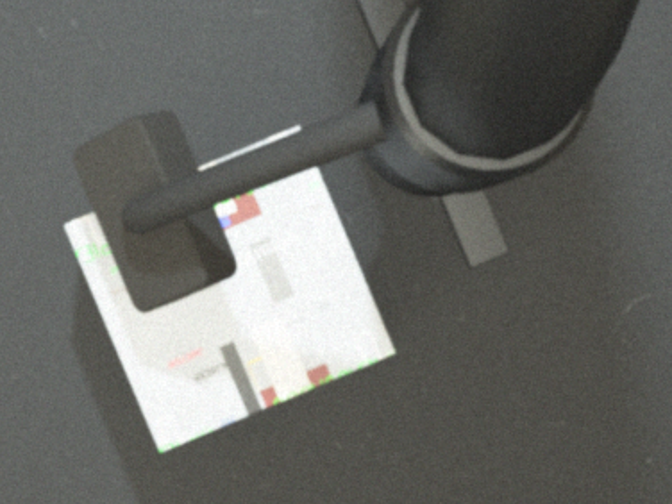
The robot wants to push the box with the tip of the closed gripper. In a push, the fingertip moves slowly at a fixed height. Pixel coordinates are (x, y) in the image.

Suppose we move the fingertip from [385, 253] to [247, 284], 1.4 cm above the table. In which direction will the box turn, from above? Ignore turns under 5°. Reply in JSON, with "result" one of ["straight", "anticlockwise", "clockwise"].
{"result": "straight"}
